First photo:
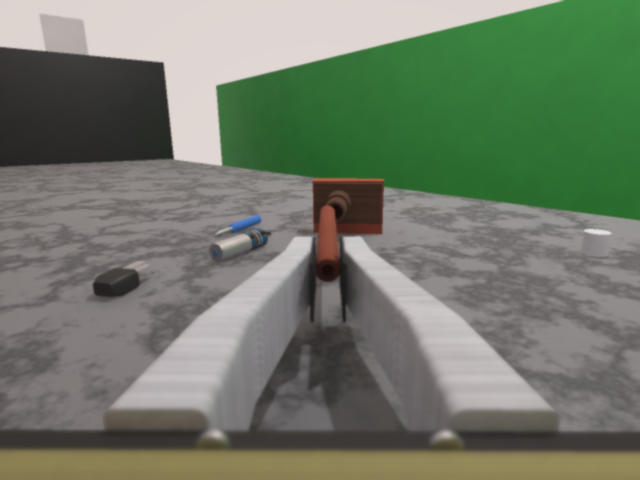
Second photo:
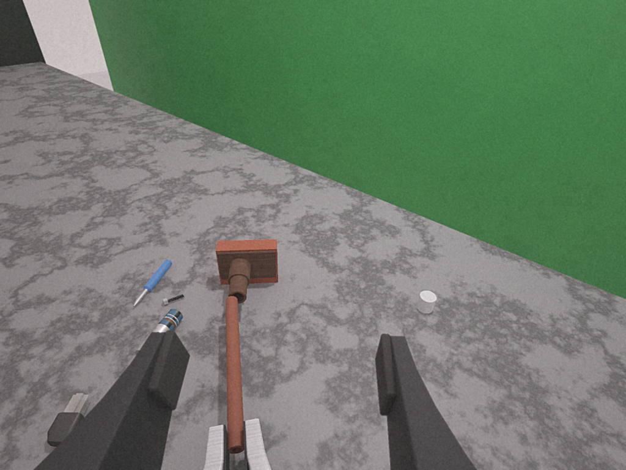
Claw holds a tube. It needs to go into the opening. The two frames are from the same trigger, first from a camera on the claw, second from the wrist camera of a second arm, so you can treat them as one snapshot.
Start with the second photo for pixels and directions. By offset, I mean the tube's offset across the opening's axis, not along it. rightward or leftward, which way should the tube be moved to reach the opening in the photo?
rightward
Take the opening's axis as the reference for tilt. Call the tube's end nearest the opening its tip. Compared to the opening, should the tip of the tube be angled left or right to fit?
Right.
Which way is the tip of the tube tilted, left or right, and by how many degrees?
Left, 6 degrees
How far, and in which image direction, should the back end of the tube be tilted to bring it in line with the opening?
6° to the left
